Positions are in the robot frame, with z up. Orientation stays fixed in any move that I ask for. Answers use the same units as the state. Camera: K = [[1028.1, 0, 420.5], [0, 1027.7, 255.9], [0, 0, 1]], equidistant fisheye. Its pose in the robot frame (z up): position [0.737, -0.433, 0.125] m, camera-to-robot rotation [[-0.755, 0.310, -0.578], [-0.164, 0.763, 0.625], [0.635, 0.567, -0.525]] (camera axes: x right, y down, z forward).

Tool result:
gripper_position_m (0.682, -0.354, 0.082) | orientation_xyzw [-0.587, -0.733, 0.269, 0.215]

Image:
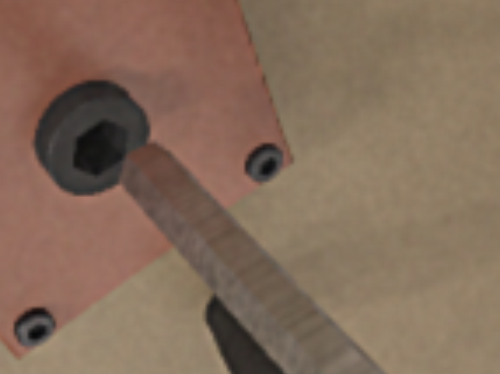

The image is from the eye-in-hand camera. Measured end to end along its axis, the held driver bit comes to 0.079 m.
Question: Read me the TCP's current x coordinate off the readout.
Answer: 0.682 m
